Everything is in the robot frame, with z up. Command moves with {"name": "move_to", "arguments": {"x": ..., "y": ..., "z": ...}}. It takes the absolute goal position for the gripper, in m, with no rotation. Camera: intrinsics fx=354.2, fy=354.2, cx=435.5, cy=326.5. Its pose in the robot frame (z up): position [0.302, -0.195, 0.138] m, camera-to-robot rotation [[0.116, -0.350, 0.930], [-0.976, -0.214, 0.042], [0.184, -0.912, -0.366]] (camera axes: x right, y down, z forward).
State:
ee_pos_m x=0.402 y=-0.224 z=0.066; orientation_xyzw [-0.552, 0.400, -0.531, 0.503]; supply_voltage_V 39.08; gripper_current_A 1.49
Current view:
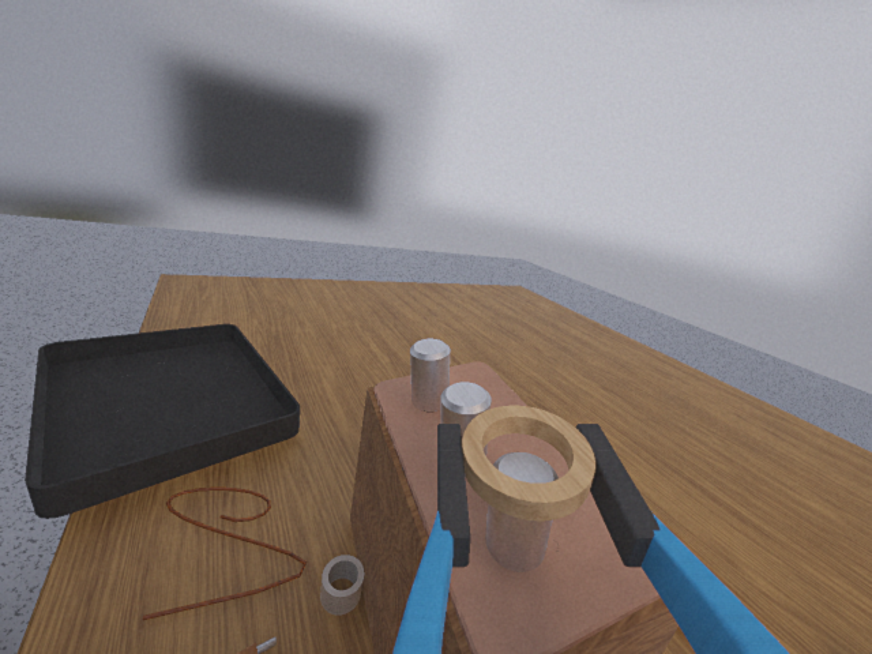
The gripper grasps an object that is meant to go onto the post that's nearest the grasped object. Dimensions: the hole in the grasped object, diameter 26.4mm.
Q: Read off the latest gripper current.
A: 1.49 A
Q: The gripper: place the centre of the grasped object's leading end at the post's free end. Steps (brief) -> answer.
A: Now at x=0.402 y=-0.224 z=0.066
Move by x=-0.003 y=0.000 z=0.000
x: 0.402 - 0.003 = 0.399
y: -0.224 + 0.000 = -0.224
z: 0.066 + 0.000 = 0.066
=> {"name": "move_to", "arguments": {"x": 0.399, "y": -0.224, "z": 0.066}}
